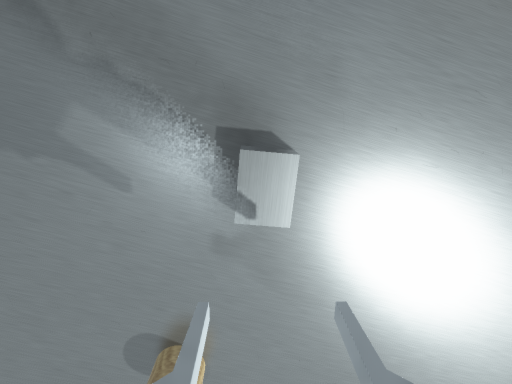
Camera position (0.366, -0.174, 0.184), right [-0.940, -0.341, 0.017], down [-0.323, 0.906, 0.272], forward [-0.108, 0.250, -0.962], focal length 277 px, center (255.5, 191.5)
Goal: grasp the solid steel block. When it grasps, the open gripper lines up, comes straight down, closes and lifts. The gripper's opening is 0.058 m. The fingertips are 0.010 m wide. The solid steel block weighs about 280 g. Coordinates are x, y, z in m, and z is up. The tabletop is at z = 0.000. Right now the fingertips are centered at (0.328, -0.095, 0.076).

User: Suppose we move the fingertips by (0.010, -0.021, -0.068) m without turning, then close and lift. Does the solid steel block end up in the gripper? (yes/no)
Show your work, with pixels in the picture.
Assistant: Open fingertips: (219, 212) and (305, 212)
Their height above the table: 0.008 m
Way in: clear.
The fingers overlap it by 0.013 m from their tips.
Width at the pads: 0.035 m
Once gripped, the pads press on it head-on.
Weight: about 280 g
Center of mass: (265, 185), 0.021 m horizontally from the middle of where it's gripped
The pads can hold that.
Answer: yes

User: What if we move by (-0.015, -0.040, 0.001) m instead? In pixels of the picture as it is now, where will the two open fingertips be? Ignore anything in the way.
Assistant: (271, 247) and (407, 247)

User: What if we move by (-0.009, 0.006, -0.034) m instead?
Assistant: (230, 283) and (328, 283)

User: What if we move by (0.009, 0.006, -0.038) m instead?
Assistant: (200, 270) and (298, 270)

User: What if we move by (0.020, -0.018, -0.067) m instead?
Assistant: (203, 212) and (289, 212)
